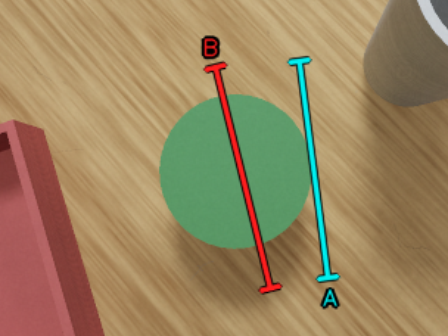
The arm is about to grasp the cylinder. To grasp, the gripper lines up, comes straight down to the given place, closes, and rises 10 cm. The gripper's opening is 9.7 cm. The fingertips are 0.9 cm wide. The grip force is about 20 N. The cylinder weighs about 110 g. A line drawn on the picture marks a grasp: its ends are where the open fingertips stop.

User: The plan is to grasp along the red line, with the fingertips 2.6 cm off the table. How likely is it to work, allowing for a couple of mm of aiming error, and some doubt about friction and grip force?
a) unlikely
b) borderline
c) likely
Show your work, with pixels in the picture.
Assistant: Open fingertips: (215, 67) and (270, 288)
Way in: clear.
The fingers overlap it by 1.5 cm from their tips.
Width at the pads: 6.1 cm
Once gripped, the pads press on it head-on.
Weight: about 110 g
Center of mass: (236, 171), 0.2 cm horizontally from the middle of where it's gripped
The pads can hold that.
Answer: c
